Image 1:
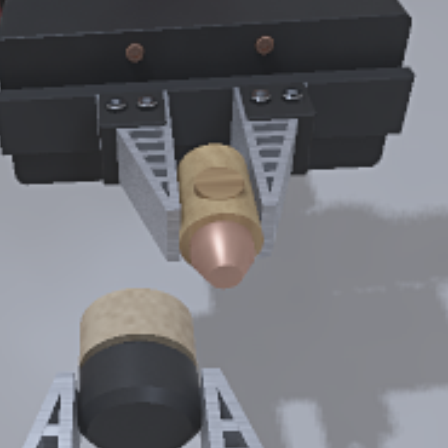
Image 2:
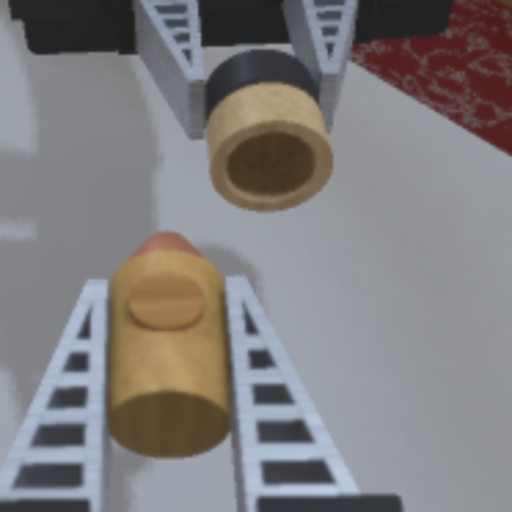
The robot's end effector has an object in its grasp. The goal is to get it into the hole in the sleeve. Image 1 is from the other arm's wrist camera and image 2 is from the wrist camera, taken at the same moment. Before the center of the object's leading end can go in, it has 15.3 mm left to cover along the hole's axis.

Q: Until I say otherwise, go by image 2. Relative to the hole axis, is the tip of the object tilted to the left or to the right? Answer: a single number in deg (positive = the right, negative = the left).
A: 0
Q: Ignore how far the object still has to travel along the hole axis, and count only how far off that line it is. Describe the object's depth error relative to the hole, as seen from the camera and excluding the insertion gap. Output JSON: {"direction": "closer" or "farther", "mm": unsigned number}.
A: {"direction": "farther", "mm": 1.4}
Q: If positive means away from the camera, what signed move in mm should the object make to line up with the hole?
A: -1.4 mm
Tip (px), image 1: [225, 277]
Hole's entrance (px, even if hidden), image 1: [136, 326]
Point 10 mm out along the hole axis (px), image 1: [135, 289]
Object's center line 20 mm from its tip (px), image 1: [217, 213]
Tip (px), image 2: [166, 246]
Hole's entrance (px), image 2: [271, 168]
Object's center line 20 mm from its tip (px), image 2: [167, 340]
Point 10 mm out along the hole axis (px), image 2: [277, 207]
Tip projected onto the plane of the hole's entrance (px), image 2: [164, 184]
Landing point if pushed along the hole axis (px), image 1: [233, 333]
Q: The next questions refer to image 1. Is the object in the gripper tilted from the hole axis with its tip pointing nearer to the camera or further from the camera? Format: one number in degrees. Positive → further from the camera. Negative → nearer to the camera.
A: 1
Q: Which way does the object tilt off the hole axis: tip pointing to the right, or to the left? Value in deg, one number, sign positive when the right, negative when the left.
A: -1
